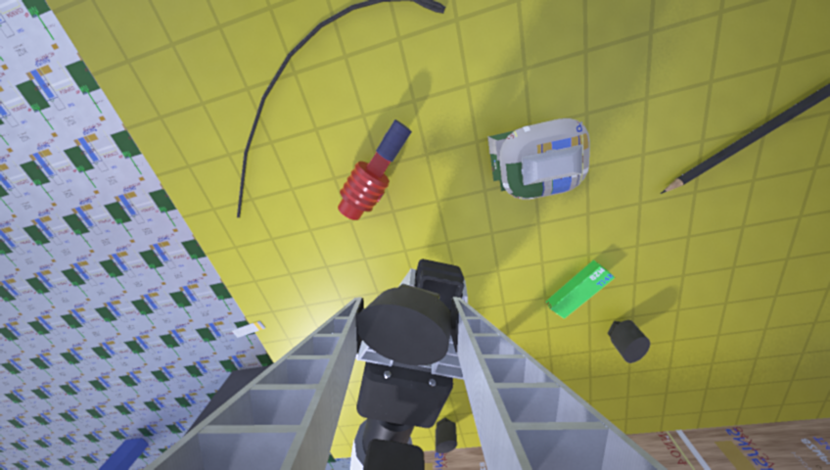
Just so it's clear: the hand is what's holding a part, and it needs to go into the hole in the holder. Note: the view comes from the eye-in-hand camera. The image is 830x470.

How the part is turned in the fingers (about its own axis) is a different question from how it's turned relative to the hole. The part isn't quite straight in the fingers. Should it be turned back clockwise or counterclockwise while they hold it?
It should be turned back counterclockwise, 13 degrees.
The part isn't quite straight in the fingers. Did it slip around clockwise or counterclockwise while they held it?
It slipped around clockwise, 13 degrees.
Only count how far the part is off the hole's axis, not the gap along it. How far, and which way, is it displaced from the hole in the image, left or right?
11.8 mm left
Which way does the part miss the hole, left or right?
left
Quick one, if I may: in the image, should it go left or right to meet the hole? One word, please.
right
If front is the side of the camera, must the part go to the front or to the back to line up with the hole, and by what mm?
To the back, 15.1 mm.
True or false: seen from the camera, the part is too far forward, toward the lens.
True
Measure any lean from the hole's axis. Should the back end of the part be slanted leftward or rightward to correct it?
It should be slanted rightward.
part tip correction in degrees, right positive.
-10
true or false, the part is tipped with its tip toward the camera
false
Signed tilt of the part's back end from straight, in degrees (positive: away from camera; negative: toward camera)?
-13°
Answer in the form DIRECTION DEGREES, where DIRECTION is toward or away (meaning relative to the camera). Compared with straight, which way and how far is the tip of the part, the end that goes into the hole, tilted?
away 13
